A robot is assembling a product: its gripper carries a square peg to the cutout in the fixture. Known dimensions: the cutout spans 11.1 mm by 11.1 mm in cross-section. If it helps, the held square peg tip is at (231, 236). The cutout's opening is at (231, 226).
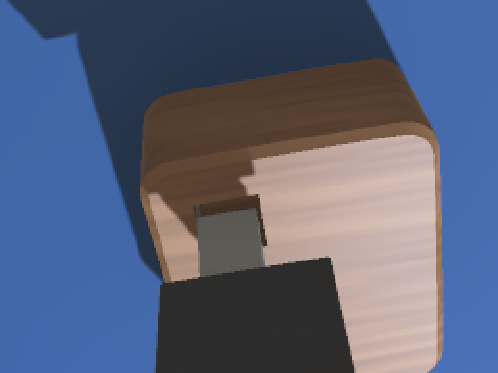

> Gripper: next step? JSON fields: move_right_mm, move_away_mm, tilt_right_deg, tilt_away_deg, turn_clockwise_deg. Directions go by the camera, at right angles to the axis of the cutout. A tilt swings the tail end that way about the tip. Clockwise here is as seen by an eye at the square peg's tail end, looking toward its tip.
{"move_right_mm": 0.2, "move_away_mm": 0.0, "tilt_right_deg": 0, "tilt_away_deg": 0, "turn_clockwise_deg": 0}
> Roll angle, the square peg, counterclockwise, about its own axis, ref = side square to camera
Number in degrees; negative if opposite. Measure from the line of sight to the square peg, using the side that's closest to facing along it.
5
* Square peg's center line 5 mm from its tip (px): (232, 254)
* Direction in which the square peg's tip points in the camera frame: [-0.01, -0.65, 0.76]
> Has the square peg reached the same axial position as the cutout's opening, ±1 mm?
No
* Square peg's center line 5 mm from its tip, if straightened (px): (232, 254)
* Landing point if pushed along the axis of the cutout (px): (230, 226)
